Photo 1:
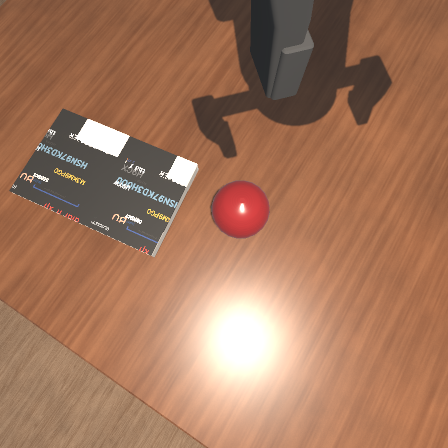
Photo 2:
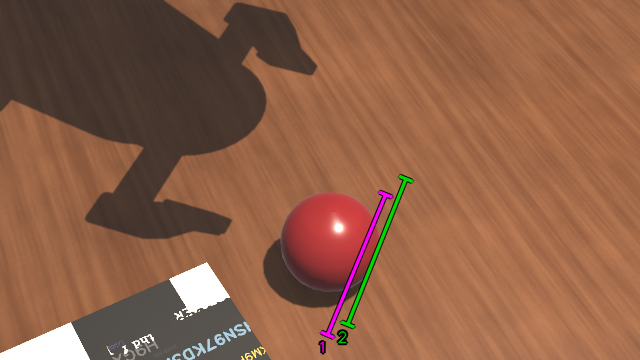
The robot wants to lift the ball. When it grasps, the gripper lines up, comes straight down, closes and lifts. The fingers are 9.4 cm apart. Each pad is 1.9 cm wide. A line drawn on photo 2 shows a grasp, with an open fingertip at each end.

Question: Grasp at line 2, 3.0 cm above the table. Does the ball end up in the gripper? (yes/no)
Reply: no

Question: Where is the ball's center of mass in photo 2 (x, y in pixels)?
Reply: (330, 241)
